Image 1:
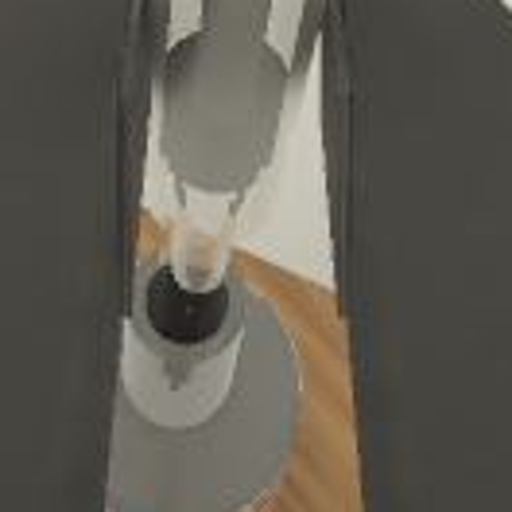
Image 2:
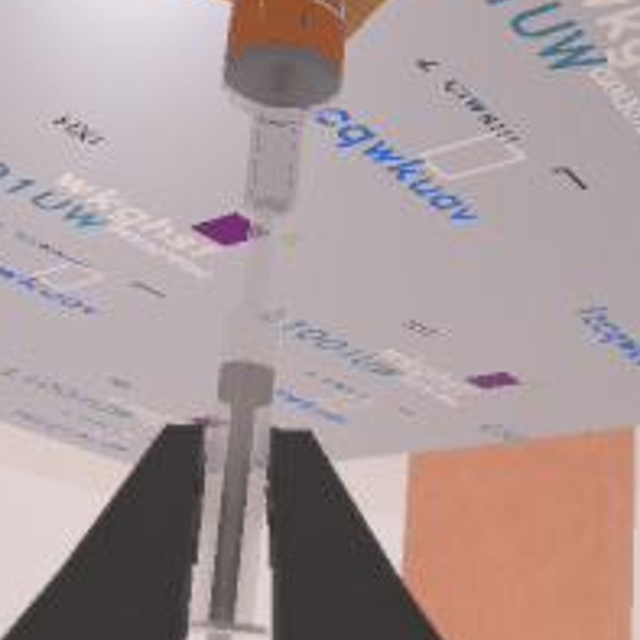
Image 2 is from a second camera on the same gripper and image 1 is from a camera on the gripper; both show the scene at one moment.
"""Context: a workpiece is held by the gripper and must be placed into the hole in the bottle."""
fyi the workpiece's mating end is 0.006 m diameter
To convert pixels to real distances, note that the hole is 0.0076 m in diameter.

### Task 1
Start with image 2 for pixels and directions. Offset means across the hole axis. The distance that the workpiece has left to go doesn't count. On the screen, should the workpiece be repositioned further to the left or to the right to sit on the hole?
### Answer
It should be repositioned further to the right.
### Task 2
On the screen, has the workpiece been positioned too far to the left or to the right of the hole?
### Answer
It has been positioned too far to the left.
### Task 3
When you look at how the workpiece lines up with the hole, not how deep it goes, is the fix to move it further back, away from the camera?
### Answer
No
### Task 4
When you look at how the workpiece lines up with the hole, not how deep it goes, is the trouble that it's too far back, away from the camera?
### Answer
Yes
